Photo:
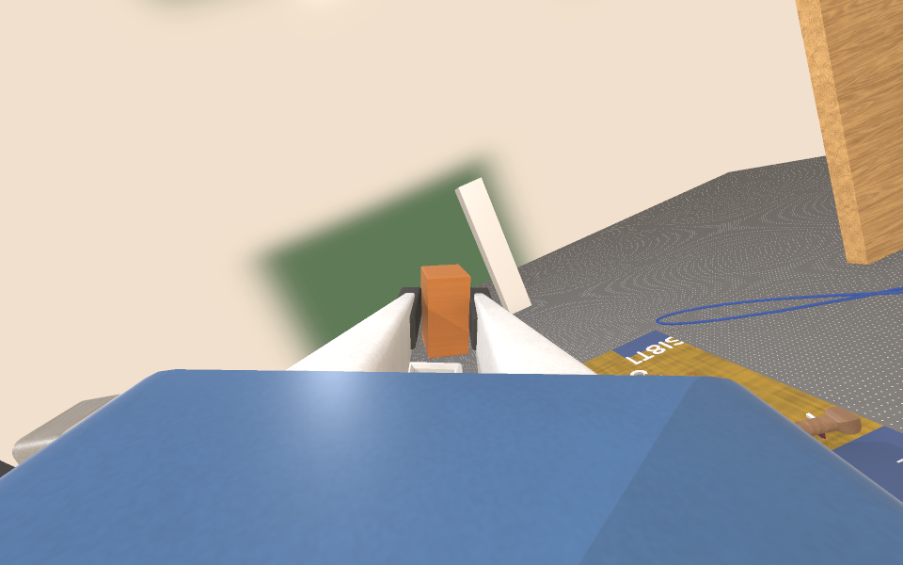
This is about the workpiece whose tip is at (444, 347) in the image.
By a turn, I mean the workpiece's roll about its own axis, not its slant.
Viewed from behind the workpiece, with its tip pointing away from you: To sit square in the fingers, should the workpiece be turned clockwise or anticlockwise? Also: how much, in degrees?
13 deg clockwise

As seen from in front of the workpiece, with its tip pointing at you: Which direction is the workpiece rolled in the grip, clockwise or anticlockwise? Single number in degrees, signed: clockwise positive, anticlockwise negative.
13

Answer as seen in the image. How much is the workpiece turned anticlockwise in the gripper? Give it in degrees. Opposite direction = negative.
13

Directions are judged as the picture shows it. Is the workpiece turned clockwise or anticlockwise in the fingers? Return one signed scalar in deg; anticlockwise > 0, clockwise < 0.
13
